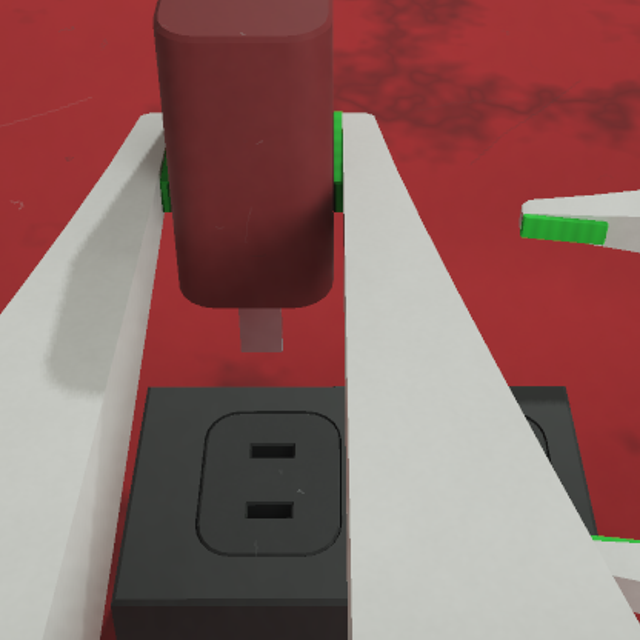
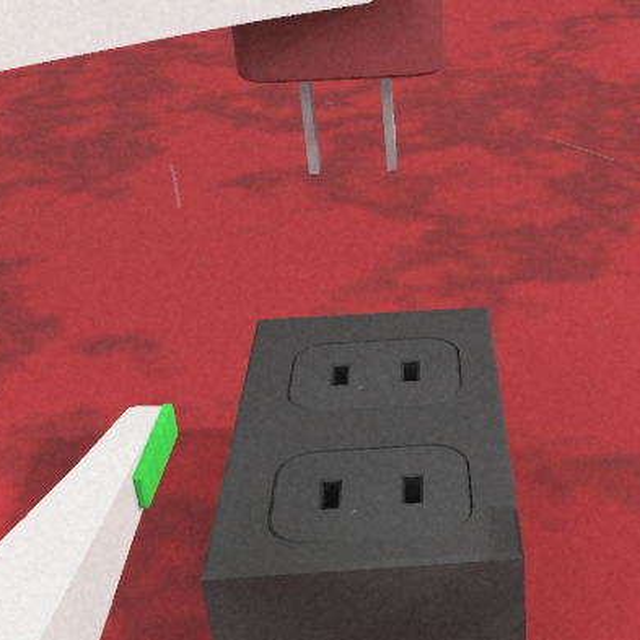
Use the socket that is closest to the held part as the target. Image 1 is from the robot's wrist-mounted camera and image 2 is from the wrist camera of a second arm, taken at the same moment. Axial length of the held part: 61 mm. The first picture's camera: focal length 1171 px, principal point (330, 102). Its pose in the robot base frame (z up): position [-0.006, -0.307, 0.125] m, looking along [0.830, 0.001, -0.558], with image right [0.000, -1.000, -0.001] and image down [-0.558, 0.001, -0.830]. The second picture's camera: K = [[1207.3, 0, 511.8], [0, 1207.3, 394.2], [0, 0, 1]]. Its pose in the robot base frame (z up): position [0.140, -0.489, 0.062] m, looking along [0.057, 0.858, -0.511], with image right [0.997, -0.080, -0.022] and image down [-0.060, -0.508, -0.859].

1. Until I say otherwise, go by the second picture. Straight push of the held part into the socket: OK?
Yes. It's lined up and straight, so guide it straight in.
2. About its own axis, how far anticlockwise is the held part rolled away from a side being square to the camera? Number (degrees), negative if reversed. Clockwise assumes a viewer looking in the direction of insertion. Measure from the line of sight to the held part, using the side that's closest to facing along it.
-4
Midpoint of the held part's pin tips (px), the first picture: (264, 321)
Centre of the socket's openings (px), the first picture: (270, 479)
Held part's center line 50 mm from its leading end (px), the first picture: (251, 49)
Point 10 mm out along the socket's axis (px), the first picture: (269, 441)
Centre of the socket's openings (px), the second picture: (375, 371)
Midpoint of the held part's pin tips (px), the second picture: (354, 167)
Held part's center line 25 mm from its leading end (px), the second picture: (339, 13)
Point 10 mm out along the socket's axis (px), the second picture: (370, 323)
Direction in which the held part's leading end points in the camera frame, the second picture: [0.02, 0.86, 0.51]
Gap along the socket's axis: 3.9 cm
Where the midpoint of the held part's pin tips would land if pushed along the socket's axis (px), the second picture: (373, 372)
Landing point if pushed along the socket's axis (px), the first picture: (271, 481)
